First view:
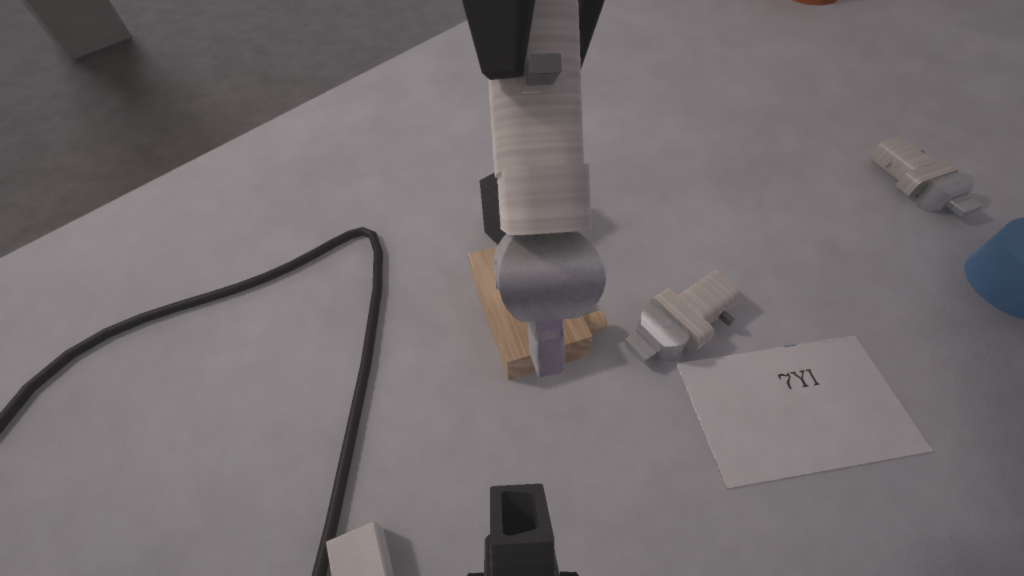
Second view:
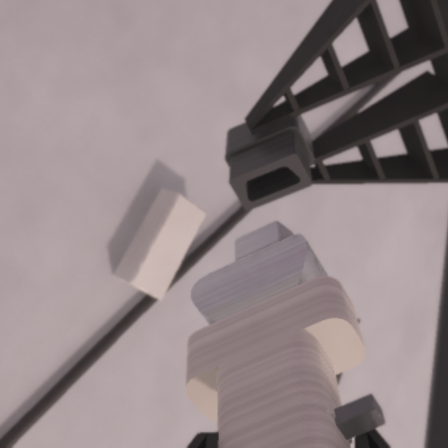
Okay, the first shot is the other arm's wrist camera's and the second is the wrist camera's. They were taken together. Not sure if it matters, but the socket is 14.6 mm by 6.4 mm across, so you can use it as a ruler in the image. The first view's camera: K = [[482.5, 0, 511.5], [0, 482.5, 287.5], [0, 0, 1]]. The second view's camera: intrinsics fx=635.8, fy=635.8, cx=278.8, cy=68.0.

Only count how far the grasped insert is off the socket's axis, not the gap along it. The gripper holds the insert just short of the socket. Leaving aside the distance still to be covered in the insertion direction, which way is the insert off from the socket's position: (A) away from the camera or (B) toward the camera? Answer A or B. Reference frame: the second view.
B

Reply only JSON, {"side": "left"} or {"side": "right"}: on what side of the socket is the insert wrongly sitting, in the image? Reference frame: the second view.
{"side": "left"}

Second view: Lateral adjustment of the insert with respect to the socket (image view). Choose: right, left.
Right

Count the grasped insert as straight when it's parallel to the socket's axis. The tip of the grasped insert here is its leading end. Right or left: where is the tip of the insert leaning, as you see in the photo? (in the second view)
left
